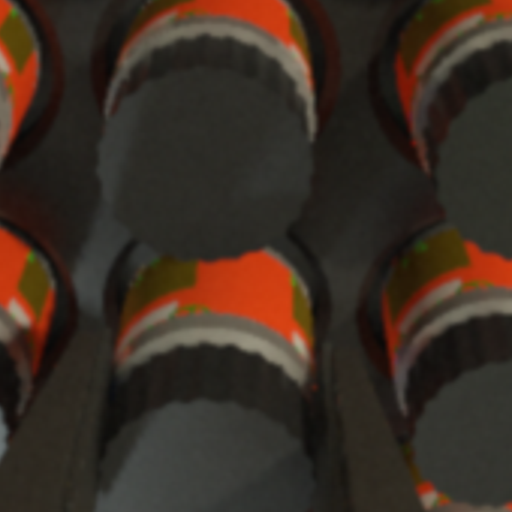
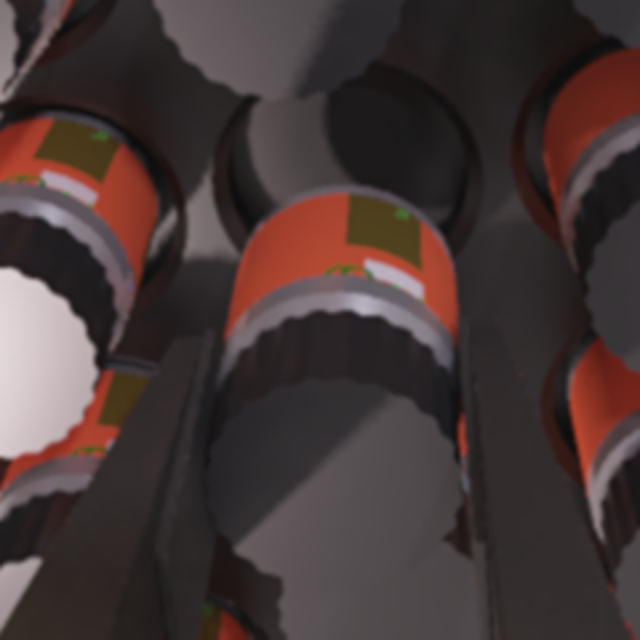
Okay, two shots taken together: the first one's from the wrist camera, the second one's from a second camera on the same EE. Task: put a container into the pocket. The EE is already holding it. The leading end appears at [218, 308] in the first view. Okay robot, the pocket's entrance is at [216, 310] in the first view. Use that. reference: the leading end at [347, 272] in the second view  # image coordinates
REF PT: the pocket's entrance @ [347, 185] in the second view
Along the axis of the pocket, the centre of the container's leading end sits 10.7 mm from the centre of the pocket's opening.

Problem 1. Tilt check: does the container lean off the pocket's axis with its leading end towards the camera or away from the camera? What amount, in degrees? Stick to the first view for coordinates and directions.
0°
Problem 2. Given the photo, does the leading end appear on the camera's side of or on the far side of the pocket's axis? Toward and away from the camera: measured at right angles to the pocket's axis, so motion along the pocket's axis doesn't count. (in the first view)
camera's side
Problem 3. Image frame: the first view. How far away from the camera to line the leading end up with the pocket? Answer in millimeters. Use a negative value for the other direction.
6.9
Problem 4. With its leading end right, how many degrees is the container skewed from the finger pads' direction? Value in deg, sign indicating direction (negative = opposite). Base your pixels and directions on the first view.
0
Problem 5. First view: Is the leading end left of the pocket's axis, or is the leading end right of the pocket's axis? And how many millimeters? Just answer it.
right, 0.2 mm
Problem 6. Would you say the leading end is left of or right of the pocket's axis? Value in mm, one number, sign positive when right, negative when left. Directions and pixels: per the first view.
0.2
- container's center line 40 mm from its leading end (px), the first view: [206, 483]
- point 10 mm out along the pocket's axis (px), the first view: [214, 344]
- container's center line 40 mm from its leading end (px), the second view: [333, 484]
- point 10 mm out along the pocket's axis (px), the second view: [344, 222]
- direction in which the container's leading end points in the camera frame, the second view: [0.03, -0.33, 0.94]
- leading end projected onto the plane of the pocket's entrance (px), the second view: [350, 231]
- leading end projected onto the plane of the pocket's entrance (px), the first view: [220, 272]
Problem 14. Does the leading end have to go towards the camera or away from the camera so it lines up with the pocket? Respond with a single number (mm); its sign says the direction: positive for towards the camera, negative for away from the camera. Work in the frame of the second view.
6.8
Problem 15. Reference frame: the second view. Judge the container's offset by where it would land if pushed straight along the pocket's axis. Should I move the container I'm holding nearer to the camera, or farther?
I should move it nearer.
